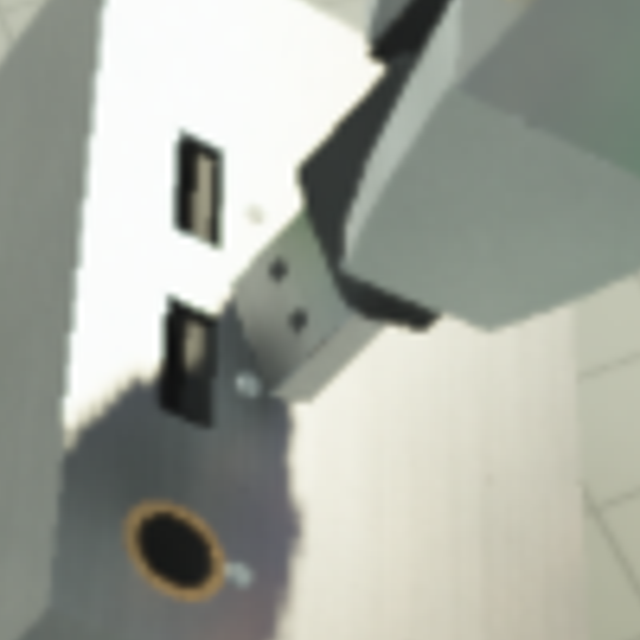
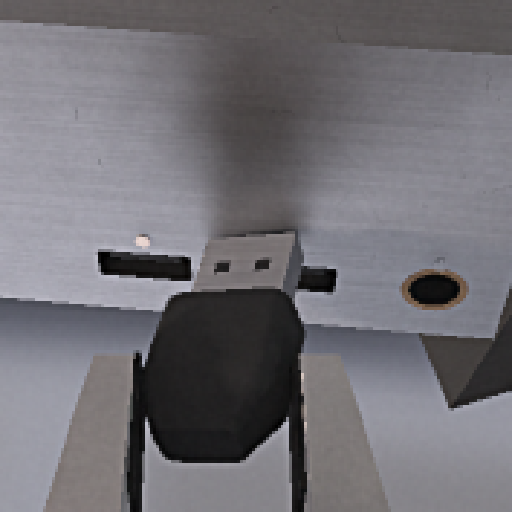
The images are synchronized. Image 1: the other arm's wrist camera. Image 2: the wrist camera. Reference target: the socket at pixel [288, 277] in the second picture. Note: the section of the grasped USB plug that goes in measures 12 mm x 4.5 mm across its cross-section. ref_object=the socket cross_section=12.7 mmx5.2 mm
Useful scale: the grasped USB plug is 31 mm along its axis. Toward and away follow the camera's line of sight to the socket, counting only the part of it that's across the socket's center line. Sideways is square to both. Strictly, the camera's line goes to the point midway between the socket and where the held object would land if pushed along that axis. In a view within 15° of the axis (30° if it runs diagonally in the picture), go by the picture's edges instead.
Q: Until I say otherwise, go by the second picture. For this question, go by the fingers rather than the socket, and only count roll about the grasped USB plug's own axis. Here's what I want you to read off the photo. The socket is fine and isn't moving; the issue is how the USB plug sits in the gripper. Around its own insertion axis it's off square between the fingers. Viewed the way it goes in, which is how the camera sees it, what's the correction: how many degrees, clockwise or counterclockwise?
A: 18 degrees clockwise
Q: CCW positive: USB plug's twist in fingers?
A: +18°
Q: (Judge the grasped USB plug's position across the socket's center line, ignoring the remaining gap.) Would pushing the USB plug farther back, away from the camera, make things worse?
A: No
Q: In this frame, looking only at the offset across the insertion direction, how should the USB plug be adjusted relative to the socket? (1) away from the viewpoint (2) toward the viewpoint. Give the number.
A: 1
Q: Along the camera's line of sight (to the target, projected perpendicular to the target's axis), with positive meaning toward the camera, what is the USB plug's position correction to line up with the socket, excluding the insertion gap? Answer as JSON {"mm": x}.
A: {"mm": -7}
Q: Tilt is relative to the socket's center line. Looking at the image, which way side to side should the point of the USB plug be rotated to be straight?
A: Left
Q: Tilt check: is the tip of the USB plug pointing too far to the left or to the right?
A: right
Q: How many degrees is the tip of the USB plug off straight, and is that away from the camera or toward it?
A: 4°, away from the camera
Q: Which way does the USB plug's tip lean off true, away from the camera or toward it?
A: Away
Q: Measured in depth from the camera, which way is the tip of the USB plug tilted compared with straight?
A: Away from the camera
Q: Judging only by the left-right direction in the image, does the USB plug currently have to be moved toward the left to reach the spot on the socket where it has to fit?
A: No
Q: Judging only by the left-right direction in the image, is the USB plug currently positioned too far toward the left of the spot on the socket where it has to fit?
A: Yes
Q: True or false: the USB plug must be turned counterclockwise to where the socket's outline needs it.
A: False
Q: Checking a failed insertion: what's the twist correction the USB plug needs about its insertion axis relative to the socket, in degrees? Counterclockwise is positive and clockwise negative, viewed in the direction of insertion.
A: -19°
